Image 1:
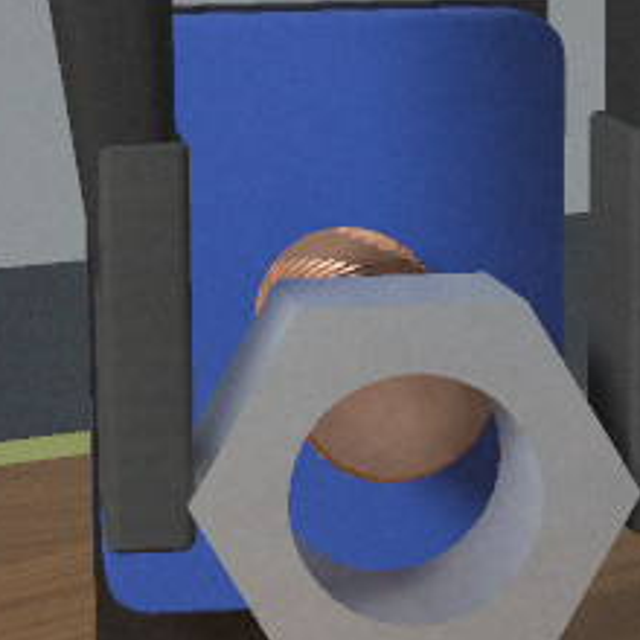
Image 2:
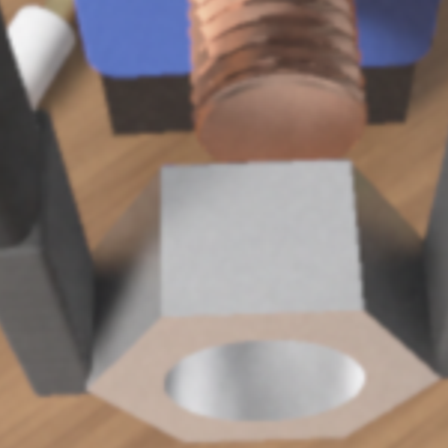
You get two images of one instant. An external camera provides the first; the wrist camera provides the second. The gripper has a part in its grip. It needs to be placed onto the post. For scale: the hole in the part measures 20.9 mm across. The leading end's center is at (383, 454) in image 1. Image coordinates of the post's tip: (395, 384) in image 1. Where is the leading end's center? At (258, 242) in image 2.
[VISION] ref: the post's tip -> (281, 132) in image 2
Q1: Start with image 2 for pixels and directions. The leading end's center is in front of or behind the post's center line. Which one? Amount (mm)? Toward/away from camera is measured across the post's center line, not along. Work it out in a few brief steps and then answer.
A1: Image 2: leading end at (258, 242), post at (281, 132)
Image 1: leading end at (383, 454), post at (395, 384)
Let g be the gap along the axis, d the offset away from image 2's camera, and s the offset to the right in image 2
s ≈ -3.3 mm
In image 2 it looks 12.0 mm out along the axis: 0.83 g + 0.55 d + 0.01 s = 12.0
In image 1 it looks 4.3 mm out along the axis: 0.28 g + 0.8 d + 0.54 s = 4.3
Solving: g = 12.3 mm, d = 3.3 mm
=> Behind, 3.3 mm

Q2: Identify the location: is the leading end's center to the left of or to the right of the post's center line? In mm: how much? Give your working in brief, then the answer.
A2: Leading end at (258, 242), post at (281, 132)
Gap along the axis ≈ 12.2 mm
Pushed straight on, it lands at (253, 149)
Its miss has a component of 29.1 px to the left
Scale that way ≈ 8.85 px/mm
Offset = 29.1 / 8.85 = 3.3 mm
=> Left, 3.3 mm

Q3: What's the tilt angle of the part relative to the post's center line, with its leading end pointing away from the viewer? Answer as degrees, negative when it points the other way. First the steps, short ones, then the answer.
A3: If it were straight, the part would be seen about 62° from end-on
It's seen about 59° from end-on
Its rear end leans 62 - 59 = 3° toward the viewer, so its leading end points away from the viewer
=> 3
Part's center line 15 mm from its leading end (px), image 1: (411, 495)
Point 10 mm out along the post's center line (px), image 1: (414, 409)
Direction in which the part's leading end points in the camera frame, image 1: [-0.05, -0.09, 0.99]
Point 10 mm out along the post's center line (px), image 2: (286, 208)
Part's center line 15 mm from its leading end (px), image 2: (263, 366)
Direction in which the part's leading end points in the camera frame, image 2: [-0.02, -0.94, 0.33]
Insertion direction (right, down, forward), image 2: [-0.03, -0.95, 0.30]
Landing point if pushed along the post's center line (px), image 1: (361, 421)
